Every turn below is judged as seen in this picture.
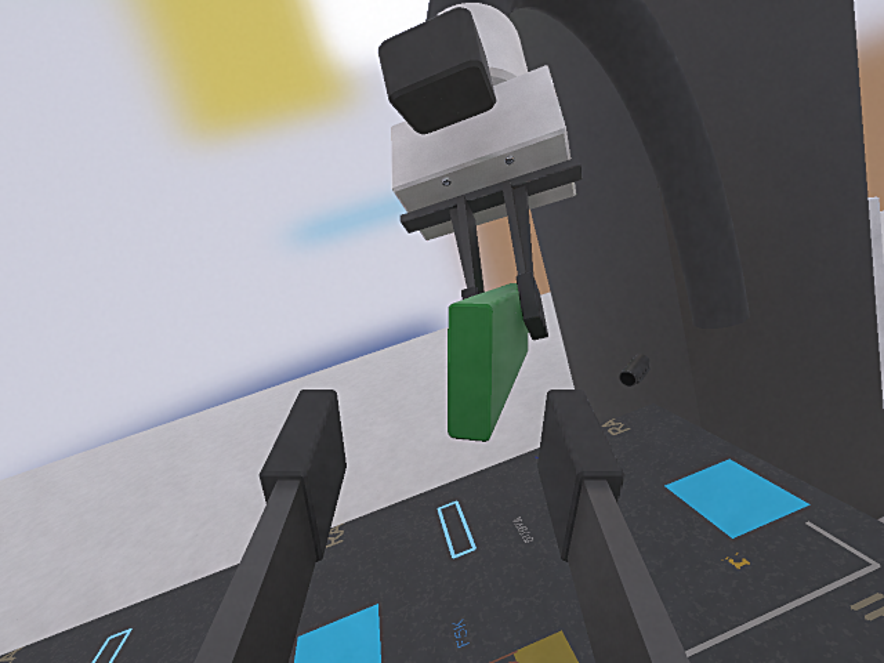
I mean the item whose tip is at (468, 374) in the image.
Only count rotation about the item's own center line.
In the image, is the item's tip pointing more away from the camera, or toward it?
Toward
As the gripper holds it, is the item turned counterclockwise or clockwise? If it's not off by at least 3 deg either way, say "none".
Clockwise
